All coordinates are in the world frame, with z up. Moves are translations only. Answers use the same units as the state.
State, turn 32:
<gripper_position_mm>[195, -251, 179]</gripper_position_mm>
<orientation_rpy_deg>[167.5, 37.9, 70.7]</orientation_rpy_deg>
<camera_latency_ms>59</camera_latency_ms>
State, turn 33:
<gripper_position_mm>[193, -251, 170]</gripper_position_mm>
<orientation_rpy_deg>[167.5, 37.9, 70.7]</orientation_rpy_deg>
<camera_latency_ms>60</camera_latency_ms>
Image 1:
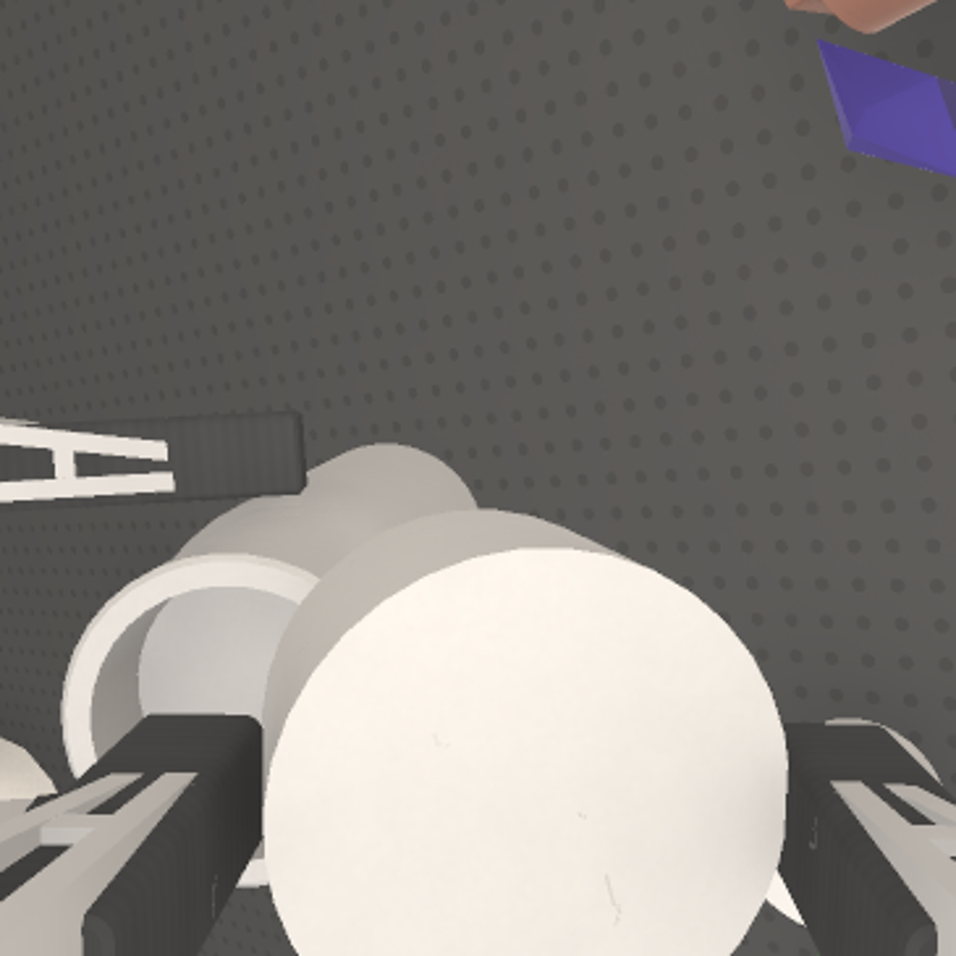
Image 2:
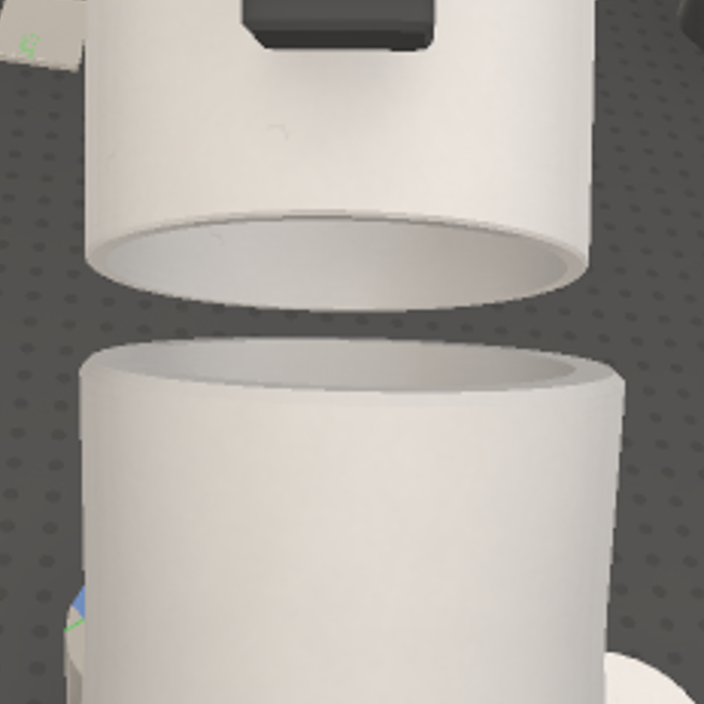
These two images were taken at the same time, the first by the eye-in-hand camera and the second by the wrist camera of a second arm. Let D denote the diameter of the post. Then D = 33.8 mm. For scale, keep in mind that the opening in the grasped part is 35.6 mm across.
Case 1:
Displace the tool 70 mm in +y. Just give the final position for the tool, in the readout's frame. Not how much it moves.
[193, -181, 170]
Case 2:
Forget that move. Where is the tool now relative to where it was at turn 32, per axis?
[-2, 0, -9]
